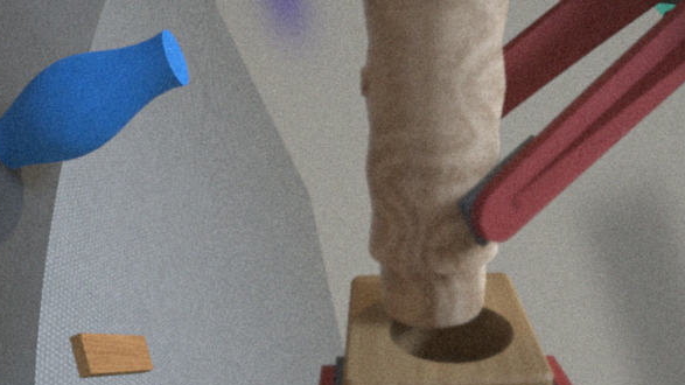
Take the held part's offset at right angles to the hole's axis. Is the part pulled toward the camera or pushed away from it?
pushed
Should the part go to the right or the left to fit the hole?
It should go to the right.
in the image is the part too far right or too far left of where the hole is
too far left
